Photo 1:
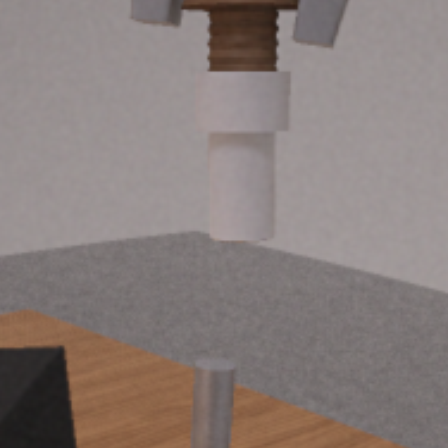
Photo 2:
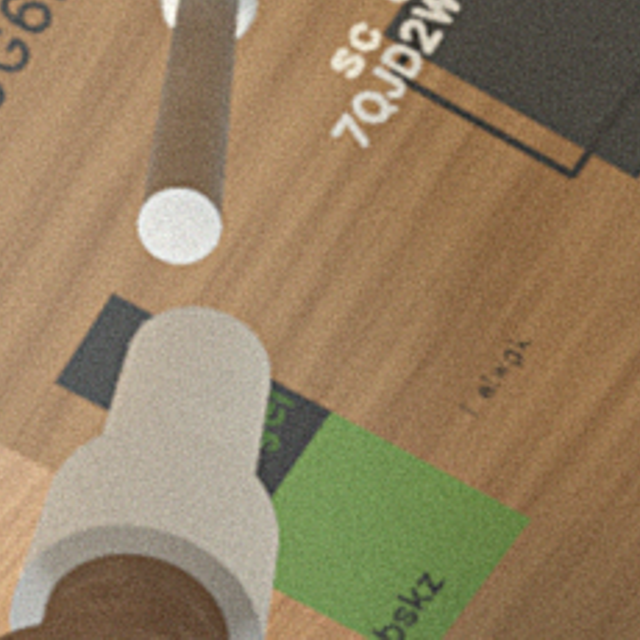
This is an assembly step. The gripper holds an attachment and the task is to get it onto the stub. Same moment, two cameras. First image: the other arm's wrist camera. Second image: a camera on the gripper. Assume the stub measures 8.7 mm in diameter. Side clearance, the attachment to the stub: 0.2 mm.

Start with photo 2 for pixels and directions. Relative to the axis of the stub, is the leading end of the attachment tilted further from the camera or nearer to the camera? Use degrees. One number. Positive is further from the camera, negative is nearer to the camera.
-1
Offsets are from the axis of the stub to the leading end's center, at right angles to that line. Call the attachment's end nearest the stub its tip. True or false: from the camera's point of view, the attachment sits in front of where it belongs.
True
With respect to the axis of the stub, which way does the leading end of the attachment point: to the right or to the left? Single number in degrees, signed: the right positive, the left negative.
+5
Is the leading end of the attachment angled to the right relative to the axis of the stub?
Yes
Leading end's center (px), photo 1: (242, 236)
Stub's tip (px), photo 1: (215, 364)
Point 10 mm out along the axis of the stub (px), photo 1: (218, 318)
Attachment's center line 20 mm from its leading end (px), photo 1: (242, 139)
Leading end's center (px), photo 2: (198, 369)
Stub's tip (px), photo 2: (179, 226)
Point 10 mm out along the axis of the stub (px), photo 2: (173, 275)
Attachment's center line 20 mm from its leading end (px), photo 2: (164, 512)
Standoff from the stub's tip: 27 mm
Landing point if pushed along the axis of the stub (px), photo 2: (212, 221)
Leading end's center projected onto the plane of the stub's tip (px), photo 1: (232, 364)
